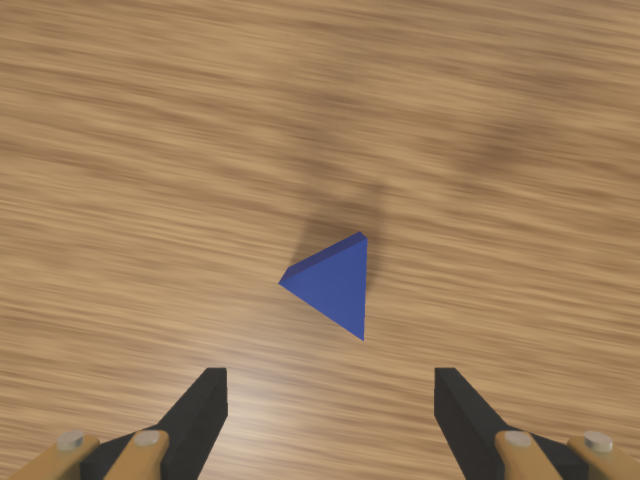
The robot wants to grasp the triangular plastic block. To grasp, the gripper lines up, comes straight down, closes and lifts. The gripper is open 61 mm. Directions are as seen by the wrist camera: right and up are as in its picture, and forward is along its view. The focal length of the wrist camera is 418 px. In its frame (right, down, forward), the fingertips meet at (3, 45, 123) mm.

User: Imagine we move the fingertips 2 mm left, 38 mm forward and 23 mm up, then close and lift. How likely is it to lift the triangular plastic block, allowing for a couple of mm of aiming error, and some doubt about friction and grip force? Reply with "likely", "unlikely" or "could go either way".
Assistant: unlikely
